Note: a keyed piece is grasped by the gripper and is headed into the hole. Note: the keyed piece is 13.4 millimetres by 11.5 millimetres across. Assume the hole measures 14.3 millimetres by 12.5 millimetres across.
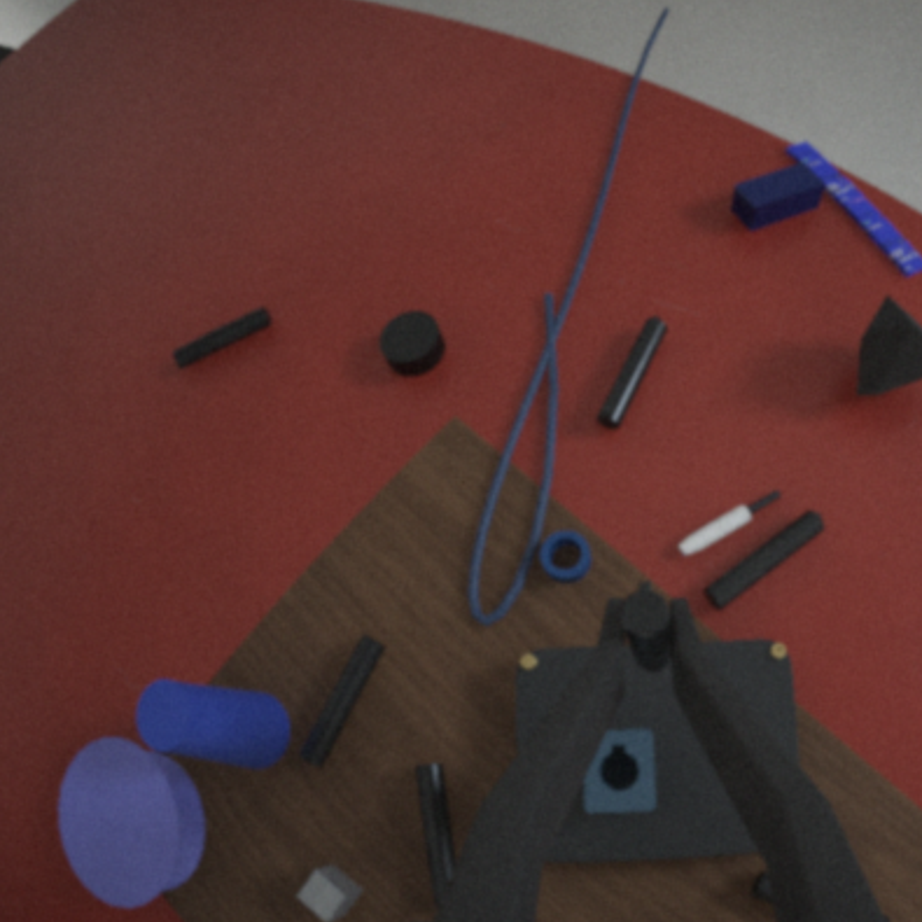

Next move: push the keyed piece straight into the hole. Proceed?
No. Tilt the keyed piece's rear end 3 deg to the right, pivoting on its tip. Roll it 2 deg anticlockwise, as seen from its rear end. Shift the keyed piece 10.5 mm to the left and 36.4 mm toward the bottom of the picture. Then guide it straight in.
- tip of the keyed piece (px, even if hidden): [652, 654]
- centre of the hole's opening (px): [619, 771]
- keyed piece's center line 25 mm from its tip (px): [649, 639]
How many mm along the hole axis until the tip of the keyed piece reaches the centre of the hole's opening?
Can't tell exactly when looking along the axis: probably 0 to 22 mm. A look from the side would help.
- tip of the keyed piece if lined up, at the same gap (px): [618, 771]
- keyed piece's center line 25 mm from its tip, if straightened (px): [655, 640]
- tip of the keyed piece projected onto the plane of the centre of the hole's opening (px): [652, 655]
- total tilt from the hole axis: 3 deg
